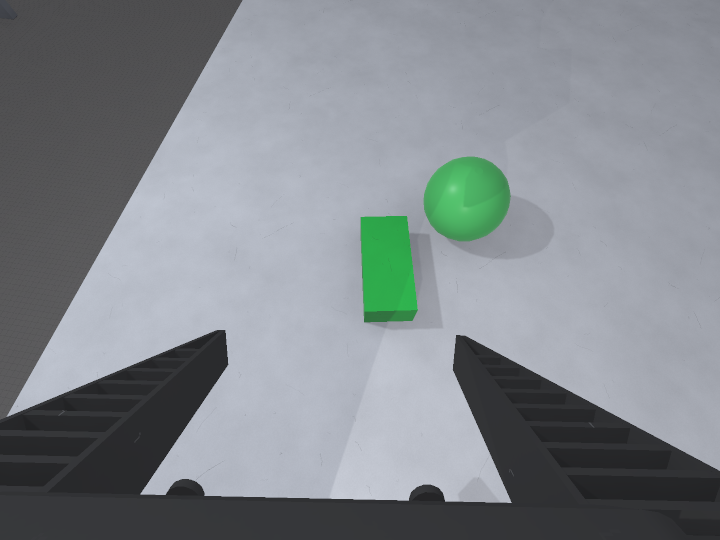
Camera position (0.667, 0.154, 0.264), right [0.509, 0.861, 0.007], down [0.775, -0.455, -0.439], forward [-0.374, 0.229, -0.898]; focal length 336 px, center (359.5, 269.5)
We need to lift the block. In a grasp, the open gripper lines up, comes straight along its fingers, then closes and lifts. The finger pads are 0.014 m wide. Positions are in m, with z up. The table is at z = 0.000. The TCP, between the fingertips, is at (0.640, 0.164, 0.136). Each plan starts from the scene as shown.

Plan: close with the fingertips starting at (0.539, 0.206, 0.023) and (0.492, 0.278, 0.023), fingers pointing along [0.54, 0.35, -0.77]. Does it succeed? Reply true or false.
false

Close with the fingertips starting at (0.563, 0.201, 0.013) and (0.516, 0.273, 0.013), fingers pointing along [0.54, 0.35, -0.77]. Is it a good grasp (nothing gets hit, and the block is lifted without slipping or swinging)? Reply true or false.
false

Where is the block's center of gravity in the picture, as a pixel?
(386, 267)

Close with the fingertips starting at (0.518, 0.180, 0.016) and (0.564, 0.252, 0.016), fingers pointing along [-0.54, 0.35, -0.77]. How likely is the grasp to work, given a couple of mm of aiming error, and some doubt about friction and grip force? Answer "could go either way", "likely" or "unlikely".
unlikely

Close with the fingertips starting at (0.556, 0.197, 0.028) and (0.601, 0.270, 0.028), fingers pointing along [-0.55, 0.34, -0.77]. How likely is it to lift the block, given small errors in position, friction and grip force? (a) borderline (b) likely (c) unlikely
b

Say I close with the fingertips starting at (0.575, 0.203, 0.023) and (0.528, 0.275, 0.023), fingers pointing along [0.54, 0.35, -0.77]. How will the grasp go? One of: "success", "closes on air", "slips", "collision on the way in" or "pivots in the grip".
slips

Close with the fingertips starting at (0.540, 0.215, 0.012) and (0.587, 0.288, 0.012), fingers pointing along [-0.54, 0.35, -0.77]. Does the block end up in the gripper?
Yes

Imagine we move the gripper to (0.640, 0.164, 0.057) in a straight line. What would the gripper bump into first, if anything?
Nothing

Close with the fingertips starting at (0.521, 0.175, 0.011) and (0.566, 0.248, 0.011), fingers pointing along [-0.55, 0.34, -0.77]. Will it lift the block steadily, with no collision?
No.

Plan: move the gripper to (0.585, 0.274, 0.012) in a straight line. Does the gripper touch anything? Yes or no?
Yes
